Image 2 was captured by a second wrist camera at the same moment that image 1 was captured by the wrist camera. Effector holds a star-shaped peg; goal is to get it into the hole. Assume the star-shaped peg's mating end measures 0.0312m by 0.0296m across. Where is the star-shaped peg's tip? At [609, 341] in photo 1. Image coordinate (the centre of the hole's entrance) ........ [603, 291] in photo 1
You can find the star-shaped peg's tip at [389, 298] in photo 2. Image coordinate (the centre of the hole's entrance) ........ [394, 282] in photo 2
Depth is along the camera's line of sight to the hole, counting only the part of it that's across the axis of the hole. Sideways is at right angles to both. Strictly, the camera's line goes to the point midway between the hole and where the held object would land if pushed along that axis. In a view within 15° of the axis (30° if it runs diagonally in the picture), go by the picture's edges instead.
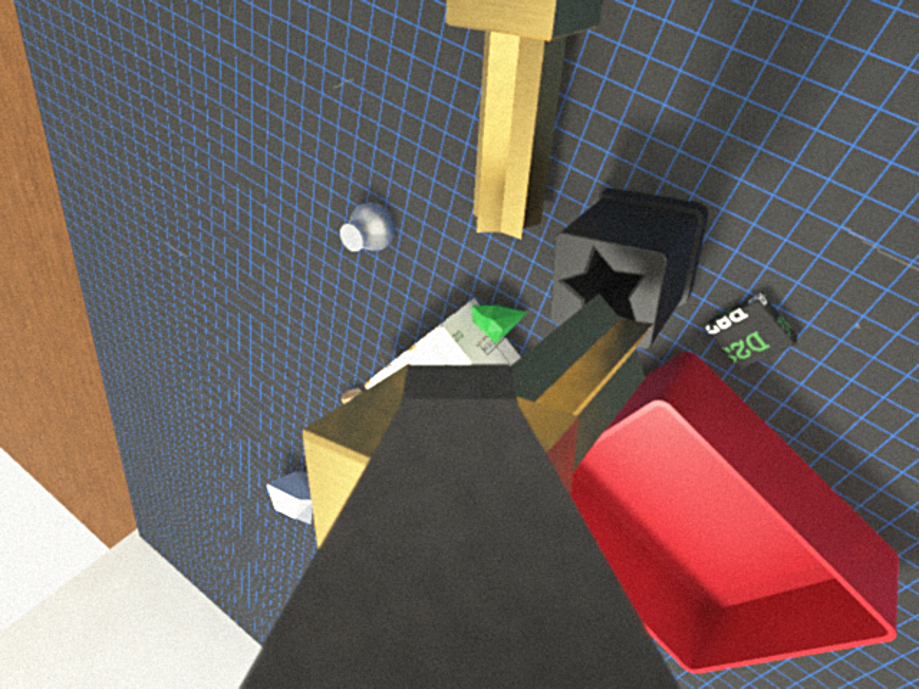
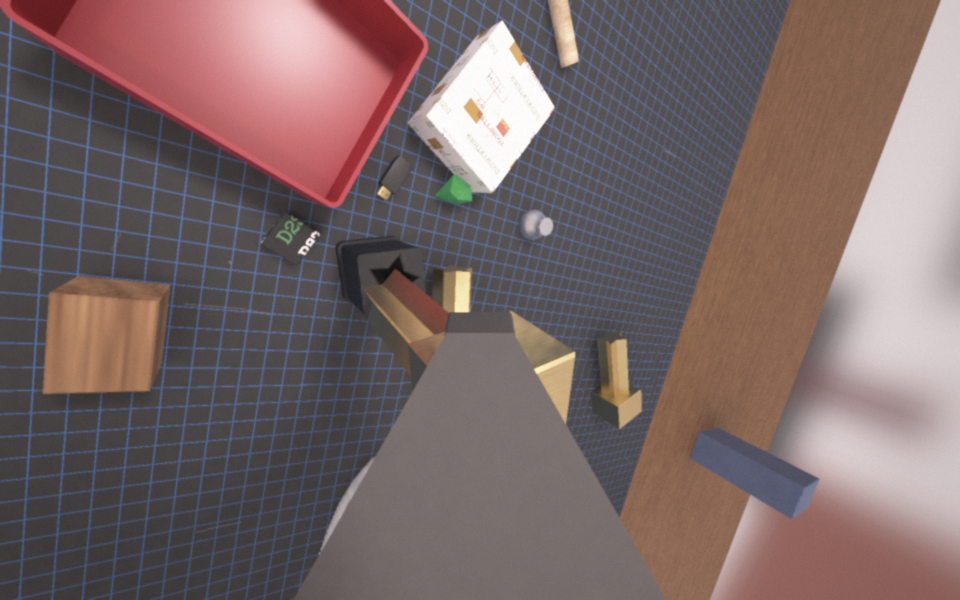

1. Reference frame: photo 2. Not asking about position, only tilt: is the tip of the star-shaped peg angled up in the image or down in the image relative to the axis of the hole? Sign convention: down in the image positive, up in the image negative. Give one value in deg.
-7
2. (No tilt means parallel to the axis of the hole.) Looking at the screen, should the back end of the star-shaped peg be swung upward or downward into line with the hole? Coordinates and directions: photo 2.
upward
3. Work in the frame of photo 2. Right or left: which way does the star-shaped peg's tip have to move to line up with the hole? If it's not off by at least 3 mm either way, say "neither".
right
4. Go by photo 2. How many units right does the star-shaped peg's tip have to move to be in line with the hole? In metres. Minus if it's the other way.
0.014
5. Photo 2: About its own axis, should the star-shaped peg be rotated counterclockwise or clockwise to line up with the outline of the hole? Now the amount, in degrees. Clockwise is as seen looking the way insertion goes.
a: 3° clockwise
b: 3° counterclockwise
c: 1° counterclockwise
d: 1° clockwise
a
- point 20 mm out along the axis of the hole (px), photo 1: [581, 315]
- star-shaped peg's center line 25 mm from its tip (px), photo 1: [578, 371]
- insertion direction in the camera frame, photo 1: [0.54, -0.47, 0.70]
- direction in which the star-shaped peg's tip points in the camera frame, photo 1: [0.54, -0.36, 0.76]
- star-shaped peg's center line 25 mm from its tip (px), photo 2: [407, 316]
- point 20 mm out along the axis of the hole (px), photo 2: [406, 289]
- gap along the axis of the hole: 0.031 m
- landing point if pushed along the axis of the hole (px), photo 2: [372, 285]
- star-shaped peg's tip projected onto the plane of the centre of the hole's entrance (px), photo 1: [639, 301]
